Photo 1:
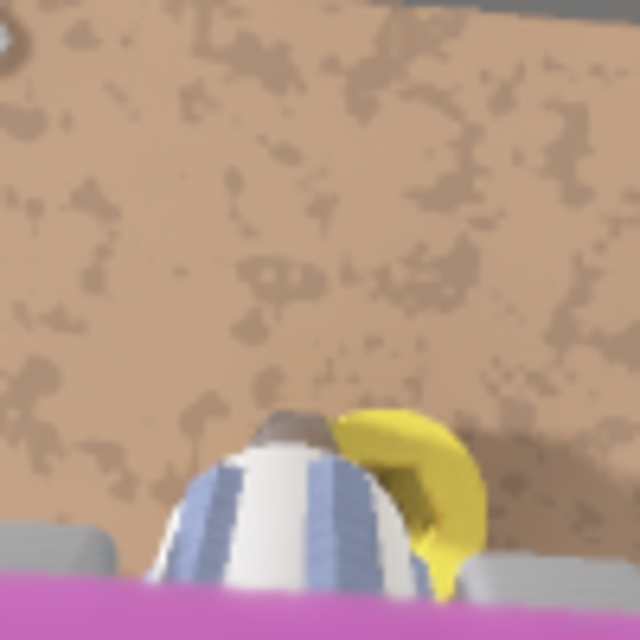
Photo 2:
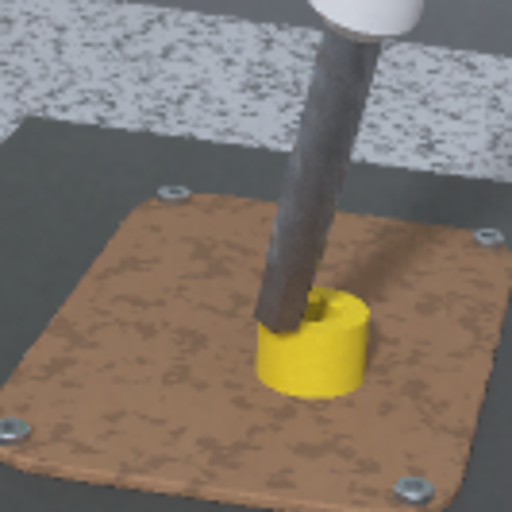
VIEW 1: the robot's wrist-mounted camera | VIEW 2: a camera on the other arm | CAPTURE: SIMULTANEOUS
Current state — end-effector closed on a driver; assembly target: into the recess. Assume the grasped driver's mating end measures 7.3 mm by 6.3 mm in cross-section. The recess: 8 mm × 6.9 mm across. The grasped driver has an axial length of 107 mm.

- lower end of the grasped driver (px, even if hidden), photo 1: [294, 454]
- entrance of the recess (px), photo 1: [385, 513]
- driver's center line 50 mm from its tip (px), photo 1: [286, 574]
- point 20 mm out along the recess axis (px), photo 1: [460, 499]
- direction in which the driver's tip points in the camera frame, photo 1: [0.05, -0.19, 0.98]
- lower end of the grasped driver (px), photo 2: [277, 319]
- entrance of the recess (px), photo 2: [314, 309]
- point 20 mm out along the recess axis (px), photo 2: [322, 168]
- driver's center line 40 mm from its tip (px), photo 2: [346, 61]
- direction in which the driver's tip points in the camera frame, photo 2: [-0.27, 0.66, 0.70]
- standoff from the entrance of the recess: 1 mm
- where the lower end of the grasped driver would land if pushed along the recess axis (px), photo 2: [277, 326]
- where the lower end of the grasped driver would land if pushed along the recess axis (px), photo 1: [291, 455]
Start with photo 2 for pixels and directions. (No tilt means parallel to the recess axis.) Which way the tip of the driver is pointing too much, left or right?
It points too much to the left.
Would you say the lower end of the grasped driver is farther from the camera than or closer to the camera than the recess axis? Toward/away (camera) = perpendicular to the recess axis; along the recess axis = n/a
closer
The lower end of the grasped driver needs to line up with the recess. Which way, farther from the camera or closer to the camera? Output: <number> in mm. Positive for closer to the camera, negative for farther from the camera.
-6
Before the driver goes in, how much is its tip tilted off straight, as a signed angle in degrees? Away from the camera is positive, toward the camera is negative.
+14.0°
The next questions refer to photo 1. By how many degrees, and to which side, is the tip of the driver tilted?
12.5° to the right
